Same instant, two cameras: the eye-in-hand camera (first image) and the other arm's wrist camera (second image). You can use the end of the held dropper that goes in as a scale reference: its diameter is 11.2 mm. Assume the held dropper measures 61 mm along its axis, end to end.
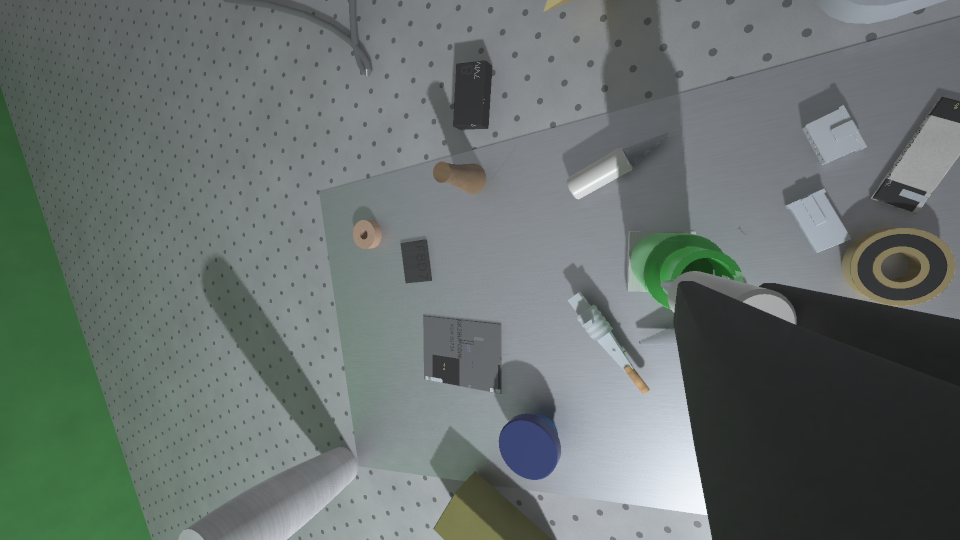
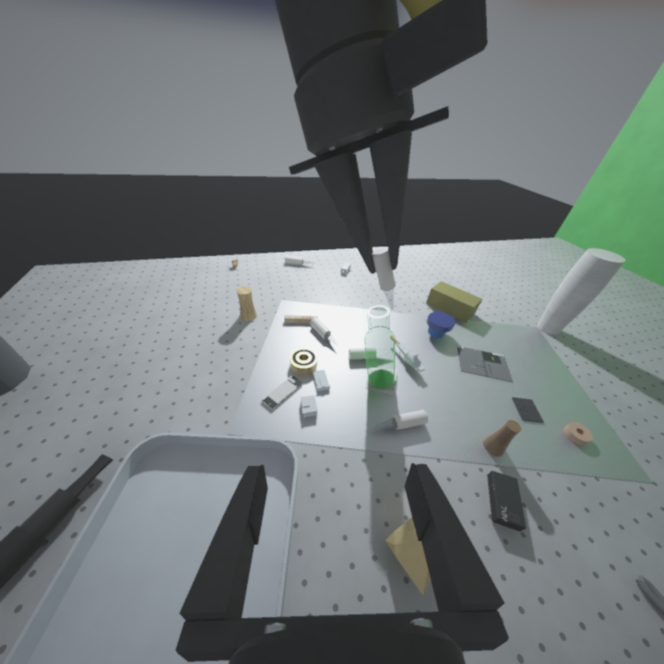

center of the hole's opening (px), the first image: [706, 282]
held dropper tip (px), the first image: [663, 284]
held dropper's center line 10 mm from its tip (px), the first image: [674, 288]
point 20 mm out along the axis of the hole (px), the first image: [723, 290]
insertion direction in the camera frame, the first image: [0.25, -0.09, 0.96]
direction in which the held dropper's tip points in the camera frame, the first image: [0.08, -0.11, 0.99]
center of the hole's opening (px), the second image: [378, 311]
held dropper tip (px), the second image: [392, 309]
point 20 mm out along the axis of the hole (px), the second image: [377, 294]
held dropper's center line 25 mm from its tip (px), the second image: [388, 287]
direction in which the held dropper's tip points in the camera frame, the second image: [0.30, 0.77, 0.57]
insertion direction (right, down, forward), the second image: [0.14, 0.76, 0.63]
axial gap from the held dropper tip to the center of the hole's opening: 2.4 mm
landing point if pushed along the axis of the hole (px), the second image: [392, 311]
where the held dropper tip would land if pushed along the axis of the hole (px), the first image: [662, 283]
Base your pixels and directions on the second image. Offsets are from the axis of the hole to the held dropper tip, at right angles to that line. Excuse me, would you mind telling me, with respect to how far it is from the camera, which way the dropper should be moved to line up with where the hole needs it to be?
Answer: Farther from the camera
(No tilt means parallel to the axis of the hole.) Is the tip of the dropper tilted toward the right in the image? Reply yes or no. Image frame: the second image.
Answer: yes
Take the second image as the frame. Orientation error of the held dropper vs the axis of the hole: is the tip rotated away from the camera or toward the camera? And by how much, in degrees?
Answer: 2° toward
